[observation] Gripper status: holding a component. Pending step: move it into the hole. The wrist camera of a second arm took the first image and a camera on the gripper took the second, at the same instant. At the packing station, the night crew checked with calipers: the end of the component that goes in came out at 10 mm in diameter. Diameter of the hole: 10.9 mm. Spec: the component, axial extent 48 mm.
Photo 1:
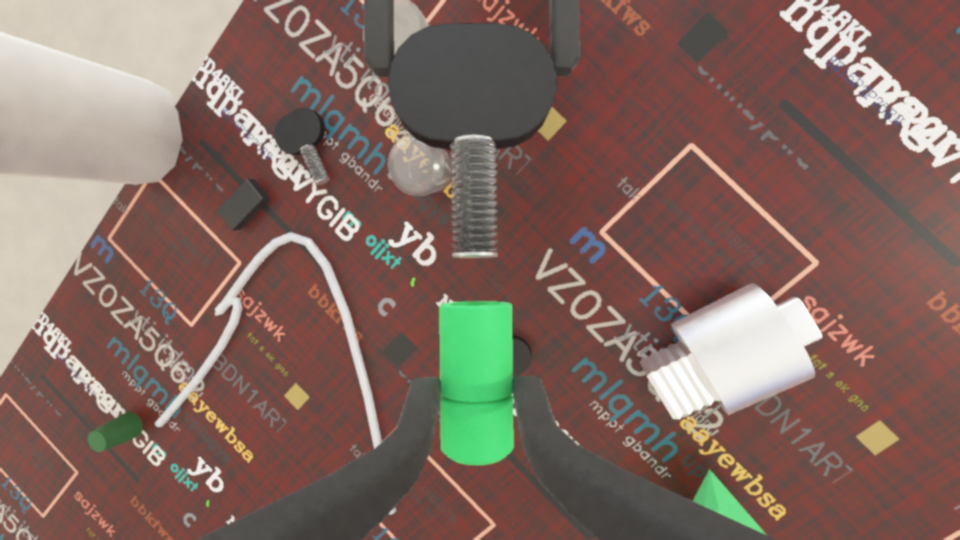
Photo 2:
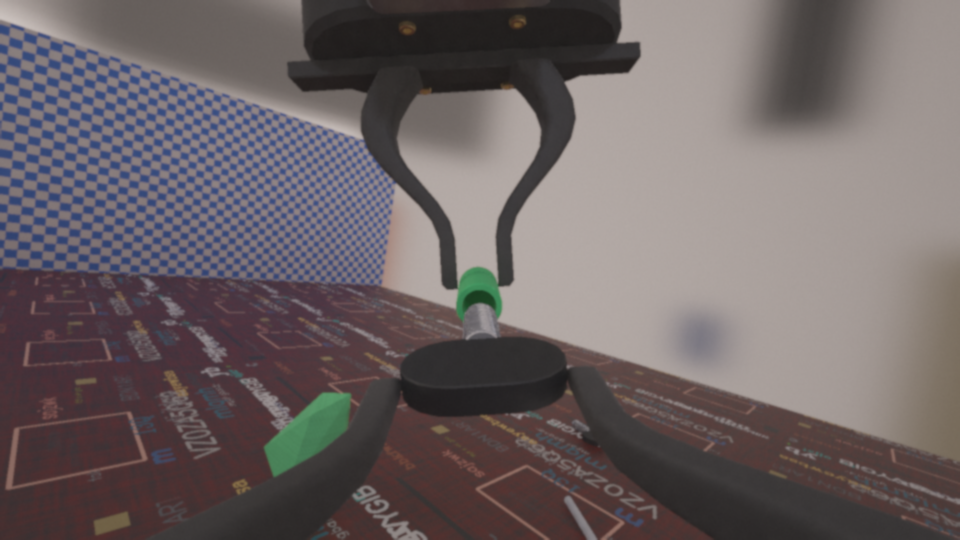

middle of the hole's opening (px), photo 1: (475, 303)
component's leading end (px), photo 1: (474, 256)
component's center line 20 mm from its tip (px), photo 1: (473, 161)
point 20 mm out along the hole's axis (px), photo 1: (474, 207)
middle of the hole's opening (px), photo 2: (479, 306)
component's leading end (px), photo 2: (480, 318)
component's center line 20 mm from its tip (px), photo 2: (481, 343)
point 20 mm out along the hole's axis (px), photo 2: (480, 326)
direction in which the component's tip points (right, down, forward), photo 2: [-0.02, -0.19, 0.98]
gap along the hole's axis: 9.7 mm
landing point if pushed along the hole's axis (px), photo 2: (479, 309)
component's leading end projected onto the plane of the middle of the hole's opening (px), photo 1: (475, 303)
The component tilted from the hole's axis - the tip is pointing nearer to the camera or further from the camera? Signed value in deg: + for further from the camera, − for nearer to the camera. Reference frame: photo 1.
0
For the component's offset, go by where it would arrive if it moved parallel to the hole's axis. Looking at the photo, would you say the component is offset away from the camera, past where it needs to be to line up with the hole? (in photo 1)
Yes
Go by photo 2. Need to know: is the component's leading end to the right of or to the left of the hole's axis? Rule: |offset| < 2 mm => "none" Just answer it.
none
